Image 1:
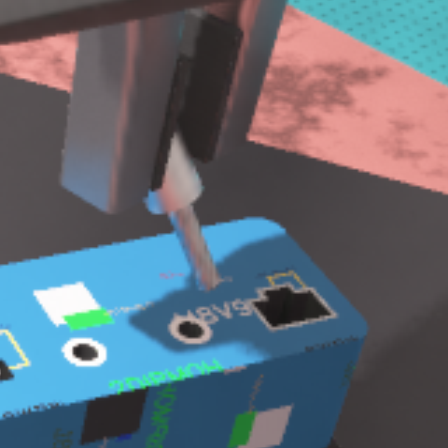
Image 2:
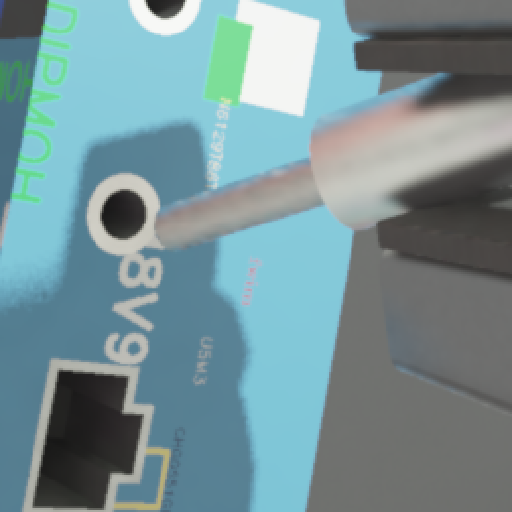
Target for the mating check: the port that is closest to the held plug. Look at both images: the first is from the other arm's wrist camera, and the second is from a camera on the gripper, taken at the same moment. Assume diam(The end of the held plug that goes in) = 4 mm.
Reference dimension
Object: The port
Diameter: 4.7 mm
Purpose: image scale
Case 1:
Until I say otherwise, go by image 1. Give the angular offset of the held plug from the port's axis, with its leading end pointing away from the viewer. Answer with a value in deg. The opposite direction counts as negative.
-2

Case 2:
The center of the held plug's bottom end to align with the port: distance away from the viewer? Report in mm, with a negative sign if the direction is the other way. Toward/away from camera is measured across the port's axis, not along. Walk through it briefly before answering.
Image 1: leading end at [210, 286], port at [190, 330]
Image 2: leading end at [164, 230], port at [123, 214]
Let g be the gap along the axis, d the offset away from image 1's camera, and s the offset to the right in image 1
s ≈ 1.5 mm
In image 1 it looks 7.9 mm out along the axis: 0.79 g + 0.62 d = 7.9
In image 2 it looks 0.7 mm across the axis (down is positive): 0.6 d + 0.8 s = 0.7
Solving: g = 10.7 mm, d = -0.8 mm
Answer: 0.8

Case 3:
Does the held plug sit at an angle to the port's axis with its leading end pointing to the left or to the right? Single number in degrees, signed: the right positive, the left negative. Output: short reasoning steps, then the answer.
Leading end at [210, 286]
20 mm back along its center line: [170, 186]
If it were straight, that would be at [235, 187]
The difference has a component of 62.9 px to the left
At about 6.26 px/mm, that's 62.9 / 6.26 = 10.0 mm
Its back end leans asin(10.0 / 20) = 30° that way, so its leading end points to the right
Answer: 30
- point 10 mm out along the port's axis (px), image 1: [201, 284]
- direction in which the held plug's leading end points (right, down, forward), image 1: [0.42, 0.76, 0.49]
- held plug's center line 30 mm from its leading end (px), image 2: [481, 127]
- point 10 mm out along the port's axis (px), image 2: [178, 224]
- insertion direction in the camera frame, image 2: [-0.59, -0.04, 0.81]
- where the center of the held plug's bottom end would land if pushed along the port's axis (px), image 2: [106, 219]
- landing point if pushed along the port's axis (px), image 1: [198, 335]
